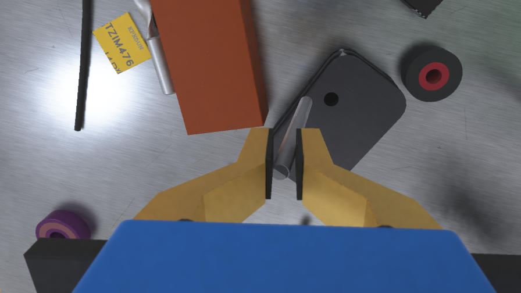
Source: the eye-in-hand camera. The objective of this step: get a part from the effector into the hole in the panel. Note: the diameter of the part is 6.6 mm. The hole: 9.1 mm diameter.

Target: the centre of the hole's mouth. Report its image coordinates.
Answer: [331, 99]
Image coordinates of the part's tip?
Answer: [306, 102]
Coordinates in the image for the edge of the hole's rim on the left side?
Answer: [323, 99]
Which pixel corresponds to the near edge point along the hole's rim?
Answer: [331, 92]
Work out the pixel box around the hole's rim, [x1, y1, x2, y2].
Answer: [323, 92, 338, 106]
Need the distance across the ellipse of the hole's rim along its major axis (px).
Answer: 15 px
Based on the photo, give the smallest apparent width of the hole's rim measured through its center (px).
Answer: 14 px
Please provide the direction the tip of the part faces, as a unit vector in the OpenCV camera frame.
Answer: [0.23, -0.41, 0.88]
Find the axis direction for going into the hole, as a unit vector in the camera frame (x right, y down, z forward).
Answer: [0.14, -0.41, 0.90]
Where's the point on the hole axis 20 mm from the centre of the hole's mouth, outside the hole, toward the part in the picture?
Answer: [332, 109]
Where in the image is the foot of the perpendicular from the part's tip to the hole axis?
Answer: [333, 118]
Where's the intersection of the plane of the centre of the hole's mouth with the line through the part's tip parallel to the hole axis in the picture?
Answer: [307, 85]
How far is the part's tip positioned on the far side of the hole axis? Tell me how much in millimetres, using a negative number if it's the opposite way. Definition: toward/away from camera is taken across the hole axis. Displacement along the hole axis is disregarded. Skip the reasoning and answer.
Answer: -10.0
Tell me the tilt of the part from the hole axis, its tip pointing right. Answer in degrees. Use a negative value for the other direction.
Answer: 5
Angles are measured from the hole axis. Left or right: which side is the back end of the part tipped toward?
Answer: Left
